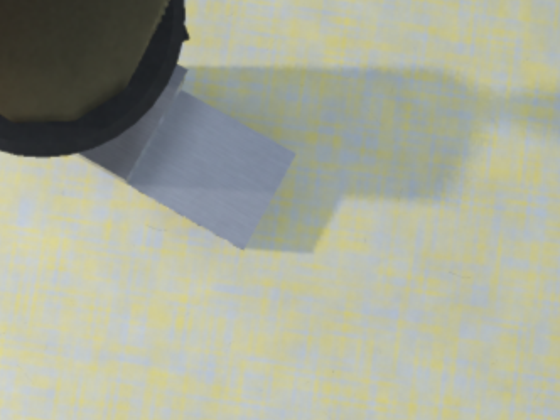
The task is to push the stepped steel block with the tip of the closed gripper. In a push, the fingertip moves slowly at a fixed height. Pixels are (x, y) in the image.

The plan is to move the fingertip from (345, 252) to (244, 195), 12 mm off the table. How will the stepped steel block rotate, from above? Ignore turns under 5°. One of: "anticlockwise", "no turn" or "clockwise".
no turn
